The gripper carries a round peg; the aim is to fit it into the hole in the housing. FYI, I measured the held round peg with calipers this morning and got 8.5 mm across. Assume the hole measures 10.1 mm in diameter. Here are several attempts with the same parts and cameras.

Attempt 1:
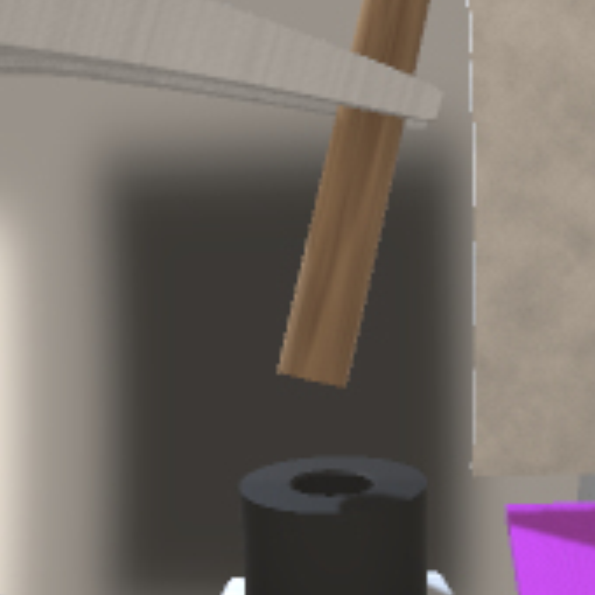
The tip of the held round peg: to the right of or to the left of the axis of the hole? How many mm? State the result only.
2.2 mm left
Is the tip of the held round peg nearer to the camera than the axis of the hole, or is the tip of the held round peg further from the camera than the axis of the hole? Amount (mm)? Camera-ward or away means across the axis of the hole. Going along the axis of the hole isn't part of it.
0.3 mm further

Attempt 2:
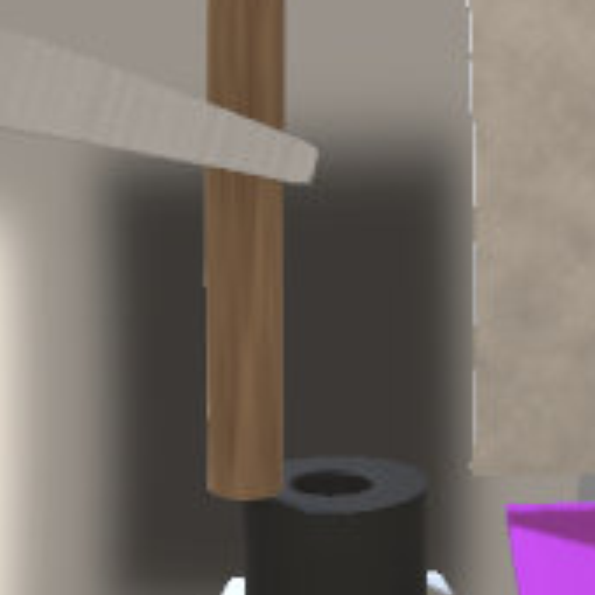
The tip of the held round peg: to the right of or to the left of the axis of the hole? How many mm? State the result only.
10.3 mm left
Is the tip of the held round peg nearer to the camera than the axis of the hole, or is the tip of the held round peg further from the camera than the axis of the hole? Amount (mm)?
7.8 mm nearer

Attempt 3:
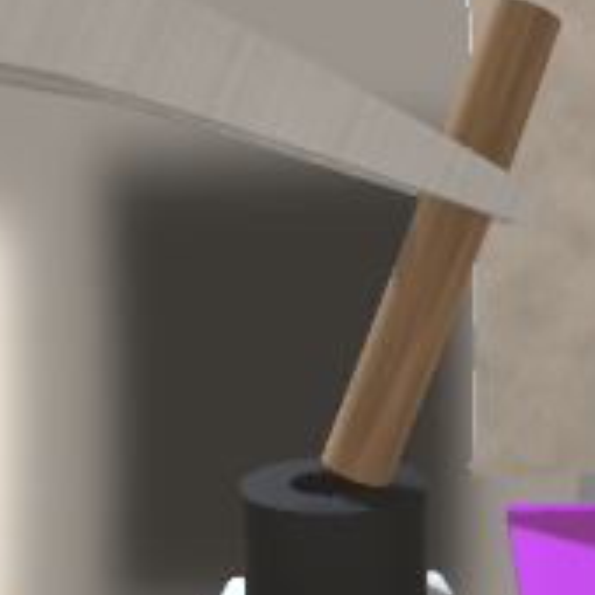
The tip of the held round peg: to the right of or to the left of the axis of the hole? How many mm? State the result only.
2.7 mm right
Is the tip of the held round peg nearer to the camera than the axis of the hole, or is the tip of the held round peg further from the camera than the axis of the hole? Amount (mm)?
2.4 mm nearer

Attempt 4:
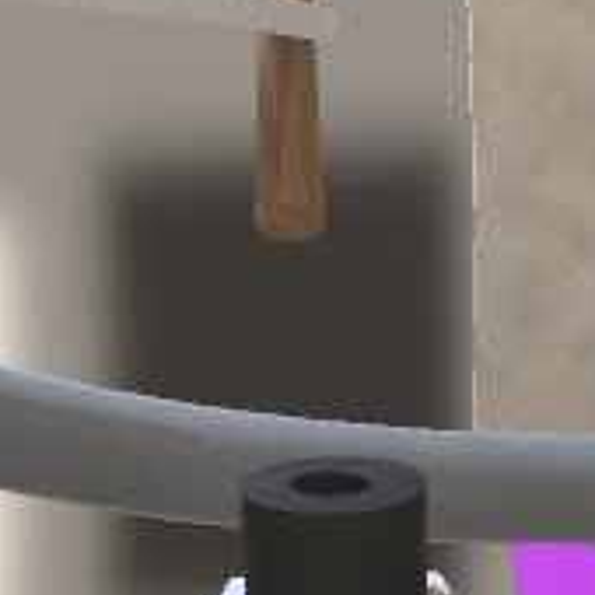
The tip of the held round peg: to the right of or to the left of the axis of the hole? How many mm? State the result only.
4.3 mm left
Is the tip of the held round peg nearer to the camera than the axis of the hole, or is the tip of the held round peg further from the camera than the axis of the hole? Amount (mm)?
6.9 mm further

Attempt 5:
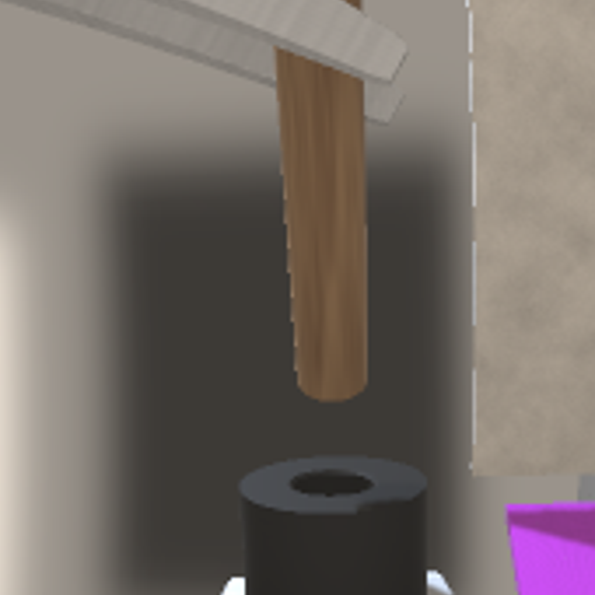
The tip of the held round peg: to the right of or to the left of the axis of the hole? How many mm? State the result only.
0.3 mm right
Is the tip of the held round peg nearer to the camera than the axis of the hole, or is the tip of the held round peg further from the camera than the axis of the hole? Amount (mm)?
0.3 mm further

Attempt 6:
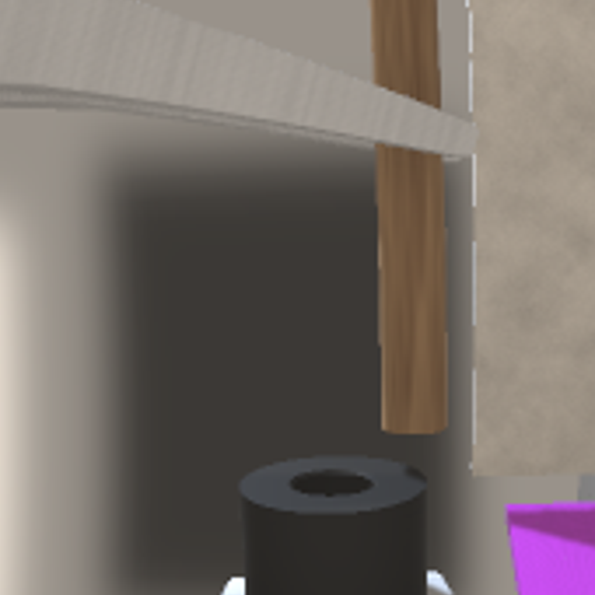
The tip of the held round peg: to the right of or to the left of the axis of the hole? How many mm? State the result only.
10.4 mm right
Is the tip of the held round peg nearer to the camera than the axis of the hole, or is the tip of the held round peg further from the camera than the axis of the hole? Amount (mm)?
7.4 mm further
